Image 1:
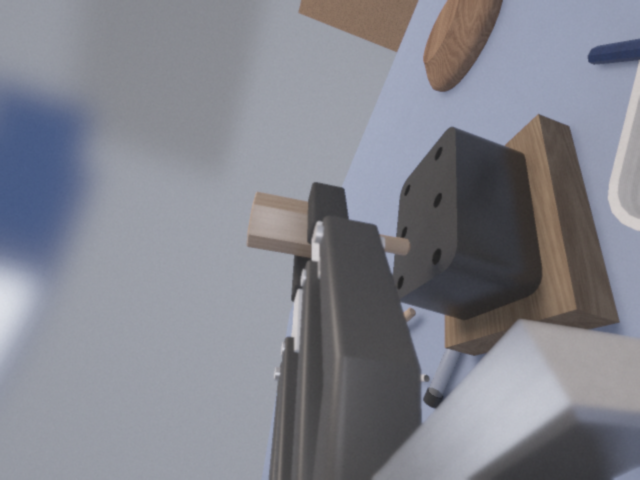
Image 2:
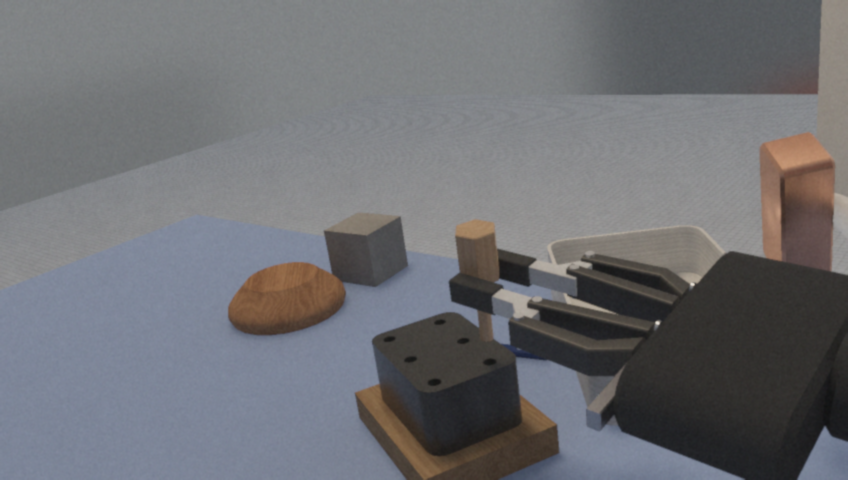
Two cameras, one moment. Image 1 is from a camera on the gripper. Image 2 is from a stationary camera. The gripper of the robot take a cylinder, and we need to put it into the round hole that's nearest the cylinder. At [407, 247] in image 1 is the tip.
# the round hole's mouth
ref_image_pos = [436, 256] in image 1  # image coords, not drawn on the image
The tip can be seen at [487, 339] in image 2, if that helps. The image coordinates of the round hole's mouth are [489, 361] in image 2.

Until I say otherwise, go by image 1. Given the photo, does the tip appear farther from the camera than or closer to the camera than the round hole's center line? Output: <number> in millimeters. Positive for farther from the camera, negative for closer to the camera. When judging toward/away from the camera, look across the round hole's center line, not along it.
0

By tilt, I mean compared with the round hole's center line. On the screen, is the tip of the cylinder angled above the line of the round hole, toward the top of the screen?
Yes

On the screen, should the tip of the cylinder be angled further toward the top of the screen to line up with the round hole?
No

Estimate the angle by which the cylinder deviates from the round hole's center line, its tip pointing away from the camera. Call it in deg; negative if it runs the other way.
1

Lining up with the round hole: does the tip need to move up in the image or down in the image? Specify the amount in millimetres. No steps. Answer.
0 mm
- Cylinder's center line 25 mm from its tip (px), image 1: [351, 237]
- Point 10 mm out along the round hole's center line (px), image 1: [414, 249]
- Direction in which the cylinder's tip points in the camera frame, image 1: [0.97, 0.17, 0.15]
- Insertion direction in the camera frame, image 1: [0.95, 0.29, 0.14]
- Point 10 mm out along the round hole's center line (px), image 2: [487, 345]
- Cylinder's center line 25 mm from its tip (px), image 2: [482, 299]
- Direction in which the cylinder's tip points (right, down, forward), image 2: [0.13, 0.89, 0.45]
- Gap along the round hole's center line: 13 mm
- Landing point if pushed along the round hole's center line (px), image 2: [489, 361]
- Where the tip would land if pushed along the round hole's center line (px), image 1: [436, 256]

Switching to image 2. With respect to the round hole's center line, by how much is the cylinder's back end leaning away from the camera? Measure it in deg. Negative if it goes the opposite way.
-7

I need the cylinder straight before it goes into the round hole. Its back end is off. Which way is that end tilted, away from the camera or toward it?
Toward the camera.
